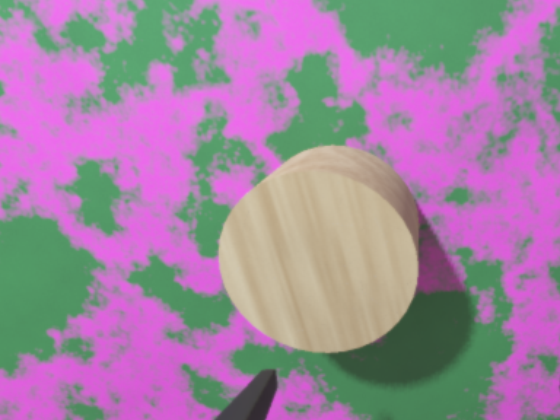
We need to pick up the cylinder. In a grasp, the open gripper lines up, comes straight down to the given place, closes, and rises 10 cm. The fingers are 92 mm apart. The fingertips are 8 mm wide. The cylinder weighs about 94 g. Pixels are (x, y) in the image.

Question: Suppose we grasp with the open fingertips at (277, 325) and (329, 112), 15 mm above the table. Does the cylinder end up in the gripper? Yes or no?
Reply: Yes
